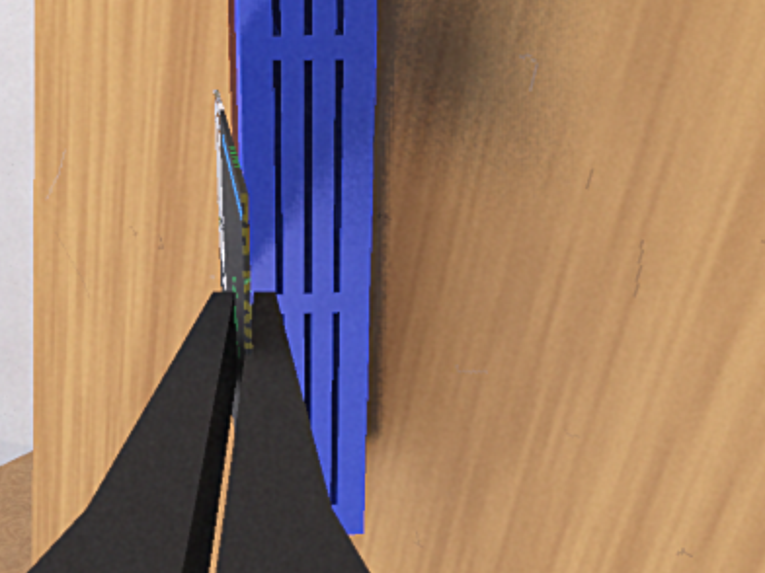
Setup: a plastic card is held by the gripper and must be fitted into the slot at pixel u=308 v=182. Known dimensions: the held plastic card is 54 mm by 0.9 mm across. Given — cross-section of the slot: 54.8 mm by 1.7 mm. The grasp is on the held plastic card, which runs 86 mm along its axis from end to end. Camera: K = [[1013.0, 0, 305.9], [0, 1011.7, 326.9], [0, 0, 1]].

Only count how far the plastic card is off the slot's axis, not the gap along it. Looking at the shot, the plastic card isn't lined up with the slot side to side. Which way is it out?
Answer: Left

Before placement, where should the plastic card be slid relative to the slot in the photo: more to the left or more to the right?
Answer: It should be slid more to the right.

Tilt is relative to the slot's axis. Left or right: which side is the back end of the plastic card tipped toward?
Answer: Right

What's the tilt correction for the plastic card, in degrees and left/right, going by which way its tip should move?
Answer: 2° right

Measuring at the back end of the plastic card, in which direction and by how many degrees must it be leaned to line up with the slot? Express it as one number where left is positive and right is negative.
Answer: +2°
